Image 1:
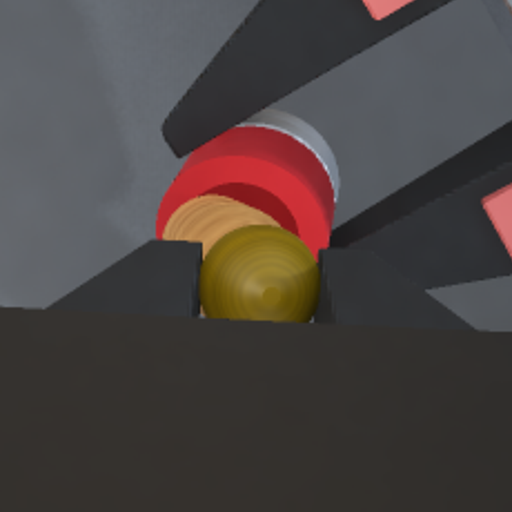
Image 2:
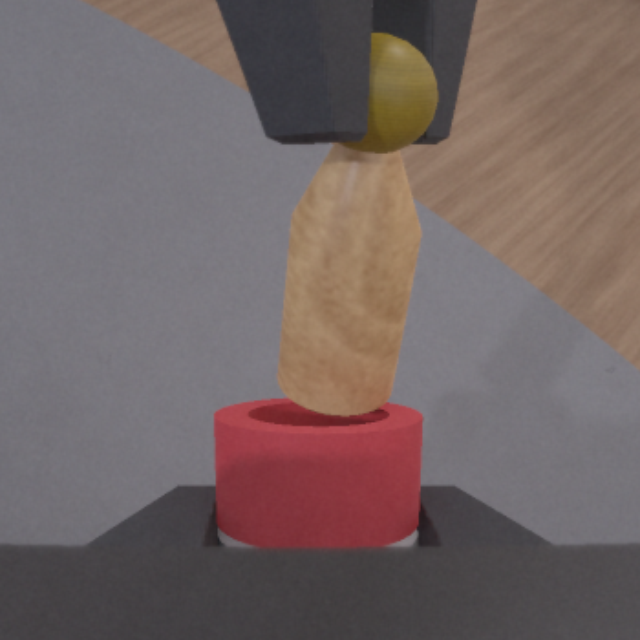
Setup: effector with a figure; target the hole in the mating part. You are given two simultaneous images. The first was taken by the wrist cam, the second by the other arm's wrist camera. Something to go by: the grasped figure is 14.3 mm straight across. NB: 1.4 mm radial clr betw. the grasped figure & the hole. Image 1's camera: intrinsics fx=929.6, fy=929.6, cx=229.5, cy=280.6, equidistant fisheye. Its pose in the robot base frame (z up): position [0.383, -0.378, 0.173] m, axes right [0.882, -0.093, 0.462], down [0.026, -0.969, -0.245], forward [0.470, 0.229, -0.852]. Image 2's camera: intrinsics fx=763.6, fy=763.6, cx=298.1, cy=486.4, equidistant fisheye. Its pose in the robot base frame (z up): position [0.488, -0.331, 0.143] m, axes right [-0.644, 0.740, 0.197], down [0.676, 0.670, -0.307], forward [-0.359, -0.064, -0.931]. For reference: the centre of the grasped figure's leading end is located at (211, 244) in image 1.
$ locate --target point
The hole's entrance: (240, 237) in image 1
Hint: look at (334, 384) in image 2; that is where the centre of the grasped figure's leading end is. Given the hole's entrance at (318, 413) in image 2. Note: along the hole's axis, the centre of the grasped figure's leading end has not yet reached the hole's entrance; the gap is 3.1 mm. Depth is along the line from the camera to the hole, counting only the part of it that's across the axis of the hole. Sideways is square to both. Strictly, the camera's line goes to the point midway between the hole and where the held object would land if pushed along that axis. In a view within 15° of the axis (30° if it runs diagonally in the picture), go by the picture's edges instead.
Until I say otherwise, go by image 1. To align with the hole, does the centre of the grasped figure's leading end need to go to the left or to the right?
right

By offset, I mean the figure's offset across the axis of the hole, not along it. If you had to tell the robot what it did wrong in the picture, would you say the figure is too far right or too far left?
I'd say it's too far left.

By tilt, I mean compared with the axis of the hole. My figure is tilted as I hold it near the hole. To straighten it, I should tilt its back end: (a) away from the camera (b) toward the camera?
a

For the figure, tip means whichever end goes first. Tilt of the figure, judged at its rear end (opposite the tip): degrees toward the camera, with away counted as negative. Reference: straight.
25°

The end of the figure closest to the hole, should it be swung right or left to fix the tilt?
It should be swung right.

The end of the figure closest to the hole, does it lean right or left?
It leans left.
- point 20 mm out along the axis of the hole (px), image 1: (213, 304)
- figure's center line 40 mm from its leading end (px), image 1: (266, 291)
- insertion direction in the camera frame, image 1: [0.18, -0.46, 0.87]
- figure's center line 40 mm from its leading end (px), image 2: (378, 59)
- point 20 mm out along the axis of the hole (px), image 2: (318, 246)
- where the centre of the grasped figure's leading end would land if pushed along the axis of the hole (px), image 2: (334, 409)
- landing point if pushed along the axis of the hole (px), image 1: (215, 235)
